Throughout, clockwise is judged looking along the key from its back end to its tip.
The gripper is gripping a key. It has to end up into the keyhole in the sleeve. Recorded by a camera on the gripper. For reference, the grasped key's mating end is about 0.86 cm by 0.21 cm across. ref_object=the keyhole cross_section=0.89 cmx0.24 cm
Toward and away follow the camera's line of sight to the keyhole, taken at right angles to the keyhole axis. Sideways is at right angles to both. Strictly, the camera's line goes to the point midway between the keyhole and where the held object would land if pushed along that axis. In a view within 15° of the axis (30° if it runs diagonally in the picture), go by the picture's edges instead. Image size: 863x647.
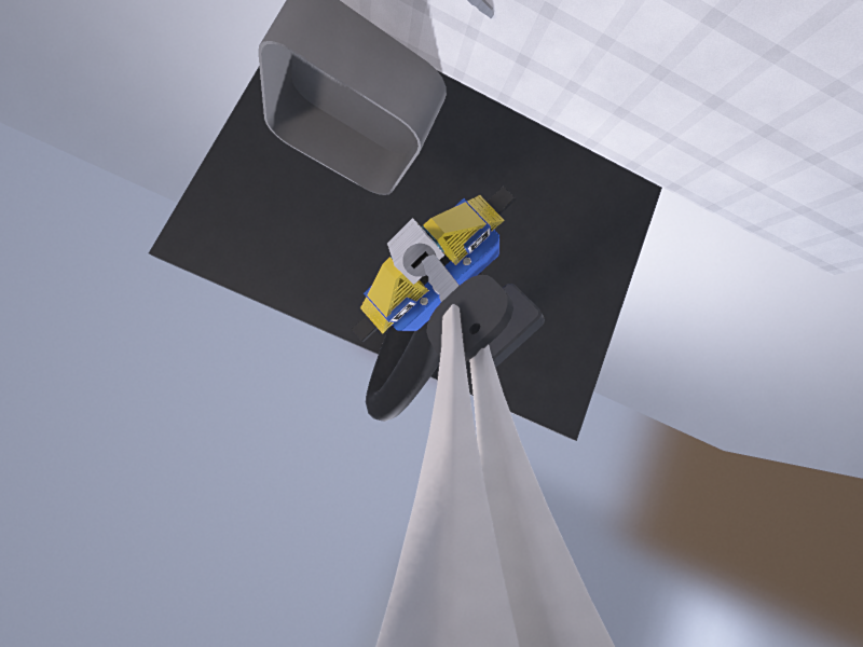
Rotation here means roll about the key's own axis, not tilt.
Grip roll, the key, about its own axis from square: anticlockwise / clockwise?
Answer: clockwise
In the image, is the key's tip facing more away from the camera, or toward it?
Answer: away
